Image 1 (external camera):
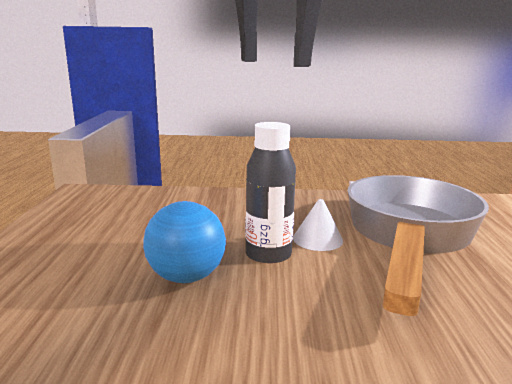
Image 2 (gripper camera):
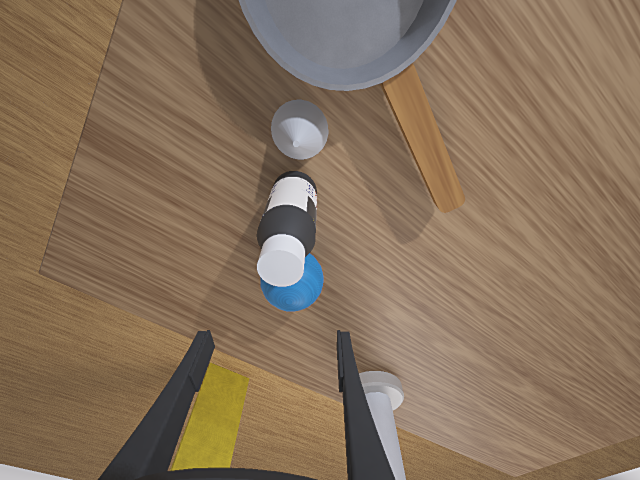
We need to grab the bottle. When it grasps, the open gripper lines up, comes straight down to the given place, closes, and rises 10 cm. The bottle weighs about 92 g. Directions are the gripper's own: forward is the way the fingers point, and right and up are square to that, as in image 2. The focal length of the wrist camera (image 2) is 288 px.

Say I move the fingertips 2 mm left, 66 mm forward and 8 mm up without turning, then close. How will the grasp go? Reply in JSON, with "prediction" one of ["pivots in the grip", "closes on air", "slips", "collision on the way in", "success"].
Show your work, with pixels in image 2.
Open fingertips: (239, 244) and (329, 244)
Their height above the table: 96 mm
Way in: clear.
The fingers overlap it by 18 mm from their tips.
Width at the pads: 27 mm
Once gripped, the pads press on it head-on.
Weight: about 92 g
Center of mass: (289, 218), 5 mm horizontally from the middle of where it's gripped
The pads can hold that.
Answer: {"prediction": "success"}
